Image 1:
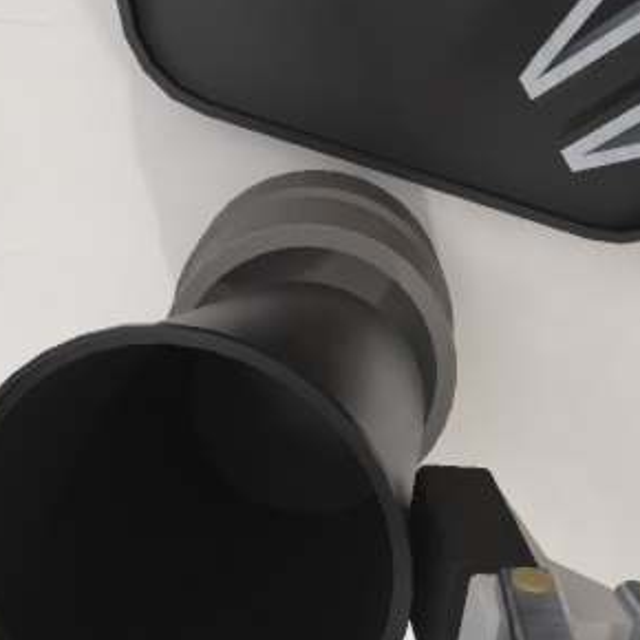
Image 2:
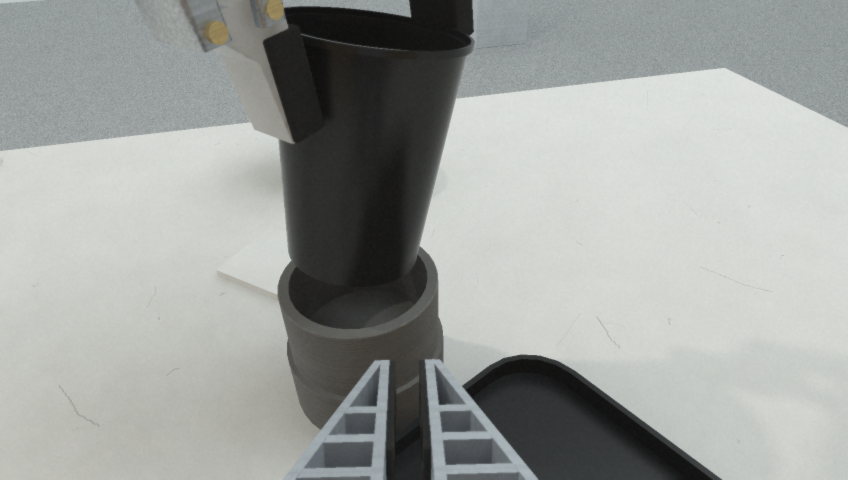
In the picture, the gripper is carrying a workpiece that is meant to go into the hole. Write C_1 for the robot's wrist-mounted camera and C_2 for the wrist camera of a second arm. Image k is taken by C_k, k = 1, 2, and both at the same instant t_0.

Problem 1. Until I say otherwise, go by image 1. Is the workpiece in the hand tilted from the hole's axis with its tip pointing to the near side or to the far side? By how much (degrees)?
far side, 3 degrees

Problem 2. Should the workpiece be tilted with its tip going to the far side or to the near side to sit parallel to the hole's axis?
near side
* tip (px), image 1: (302, 404)
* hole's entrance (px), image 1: (306, 378)
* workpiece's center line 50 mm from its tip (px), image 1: (231, 491)
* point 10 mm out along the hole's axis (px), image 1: (304, 394)
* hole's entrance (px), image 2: (358, 277)
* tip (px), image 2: (353, 249)
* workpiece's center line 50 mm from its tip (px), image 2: (364, 119)
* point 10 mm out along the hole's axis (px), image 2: (355, 257)
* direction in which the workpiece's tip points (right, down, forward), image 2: [-0.13, 0.86, 0.50]
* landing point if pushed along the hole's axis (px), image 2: (357, 277)
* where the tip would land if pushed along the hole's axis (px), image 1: (305, 381)

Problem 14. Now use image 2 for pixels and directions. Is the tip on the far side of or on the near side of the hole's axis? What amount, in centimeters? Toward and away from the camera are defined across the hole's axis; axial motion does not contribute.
far side, 0.05 cm

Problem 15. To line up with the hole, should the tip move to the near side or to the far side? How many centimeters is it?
near side, 0.05 cm
